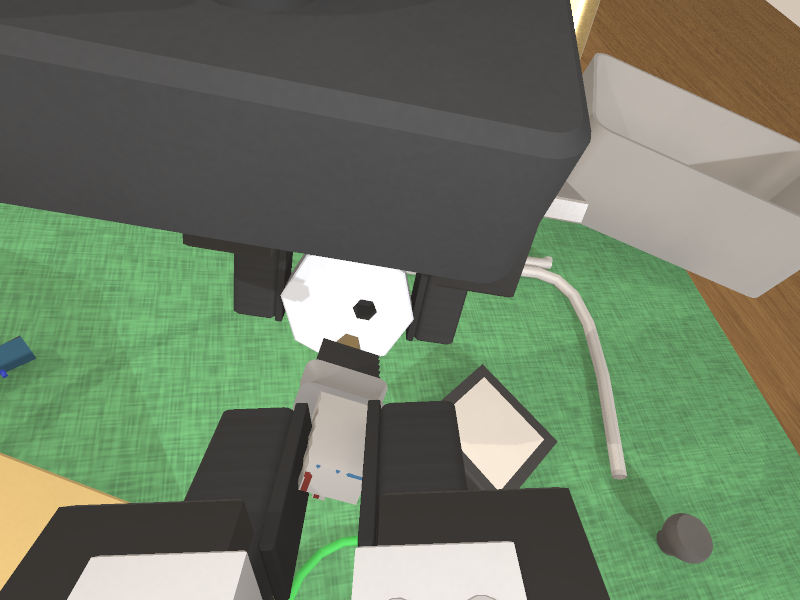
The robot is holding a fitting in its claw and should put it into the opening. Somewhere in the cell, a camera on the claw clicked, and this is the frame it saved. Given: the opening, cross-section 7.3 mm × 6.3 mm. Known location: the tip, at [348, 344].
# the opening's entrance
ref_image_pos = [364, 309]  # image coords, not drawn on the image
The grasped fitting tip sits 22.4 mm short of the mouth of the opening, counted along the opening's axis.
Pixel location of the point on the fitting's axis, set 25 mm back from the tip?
[343, 394]

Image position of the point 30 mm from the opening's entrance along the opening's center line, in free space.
[359, 366]

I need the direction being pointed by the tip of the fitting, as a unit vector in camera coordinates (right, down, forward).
[-0.06, -0.31, 0.95]

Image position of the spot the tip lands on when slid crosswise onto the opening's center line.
[361, 349]

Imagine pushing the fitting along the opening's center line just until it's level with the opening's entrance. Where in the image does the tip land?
[354, 305]

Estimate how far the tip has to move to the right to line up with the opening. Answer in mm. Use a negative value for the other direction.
+3.2

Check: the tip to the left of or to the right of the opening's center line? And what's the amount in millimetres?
3.2 mm left

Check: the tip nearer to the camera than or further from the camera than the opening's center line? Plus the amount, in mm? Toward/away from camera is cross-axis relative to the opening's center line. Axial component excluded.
1.1 mm nearer

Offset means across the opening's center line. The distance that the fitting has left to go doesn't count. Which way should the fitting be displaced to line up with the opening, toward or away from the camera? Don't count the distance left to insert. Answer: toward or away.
away

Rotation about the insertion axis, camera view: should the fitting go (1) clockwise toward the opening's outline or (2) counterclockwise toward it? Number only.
2

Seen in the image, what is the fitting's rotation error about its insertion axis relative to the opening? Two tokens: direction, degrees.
clockwise 8.6

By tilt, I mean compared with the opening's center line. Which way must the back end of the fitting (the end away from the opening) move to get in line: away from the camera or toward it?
Away from the camera

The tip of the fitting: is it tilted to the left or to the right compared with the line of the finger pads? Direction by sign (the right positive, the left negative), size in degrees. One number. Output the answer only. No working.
-3.3

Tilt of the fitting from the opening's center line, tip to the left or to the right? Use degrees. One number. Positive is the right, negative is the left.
-0.7

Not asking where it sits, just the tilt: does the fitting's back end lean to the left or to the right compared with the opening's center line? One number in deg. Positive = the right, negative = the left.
+0.7
